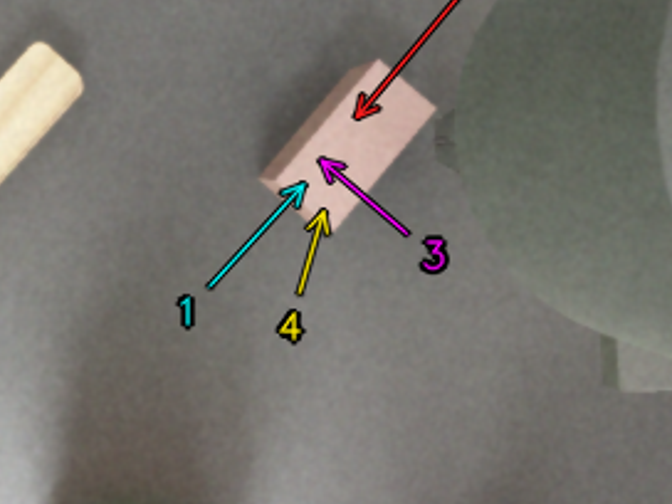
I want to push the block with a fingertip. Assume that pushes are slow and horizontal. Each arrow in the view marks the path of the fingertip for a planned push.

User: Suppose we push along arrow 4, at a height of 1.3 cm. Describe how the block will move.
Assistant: It slides along with almost no turn.
